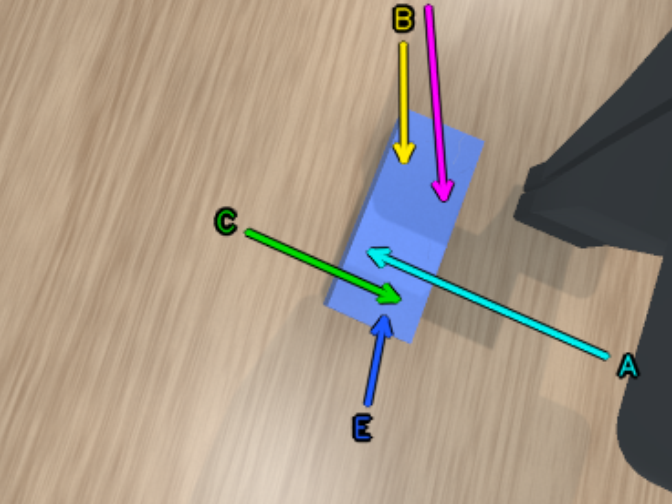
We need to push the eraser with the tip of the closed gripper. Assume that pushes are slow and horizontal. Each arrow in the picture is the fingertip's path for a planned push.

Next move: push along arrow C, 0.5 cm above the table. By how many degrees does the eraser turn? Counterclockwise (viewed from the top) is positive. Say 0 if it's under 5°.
43
